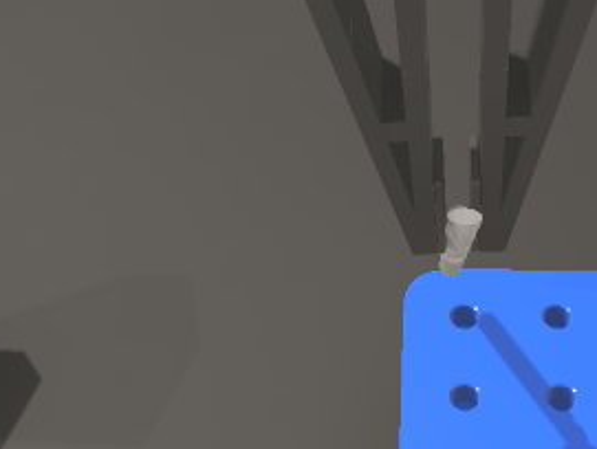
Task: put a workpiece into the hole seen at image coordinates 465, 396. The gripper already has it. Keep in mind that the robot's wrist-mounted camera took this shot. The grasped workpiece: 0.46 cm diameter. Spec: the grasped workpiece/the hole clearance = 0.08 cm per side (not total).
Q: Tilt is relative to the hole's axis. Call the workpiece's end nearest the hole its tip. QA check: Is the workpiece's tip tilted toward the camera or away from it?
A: The tip is tilted 34.1° away from the camera.
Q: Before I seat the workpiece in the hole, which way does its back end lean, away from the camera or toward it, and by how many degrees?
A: Toward the camera, by 34.1 degrees.
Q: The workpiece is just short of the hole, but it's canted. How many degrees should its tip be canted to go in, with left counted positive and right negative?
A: -2.3°
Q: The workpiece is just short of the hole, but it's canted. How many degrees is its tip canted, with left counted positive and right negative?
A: +2.3°
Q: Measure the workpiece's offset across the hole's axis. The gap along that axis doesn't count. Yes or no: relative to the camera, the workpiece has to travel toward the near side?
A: Yes
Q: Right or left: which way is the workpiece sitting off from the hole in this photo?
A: left
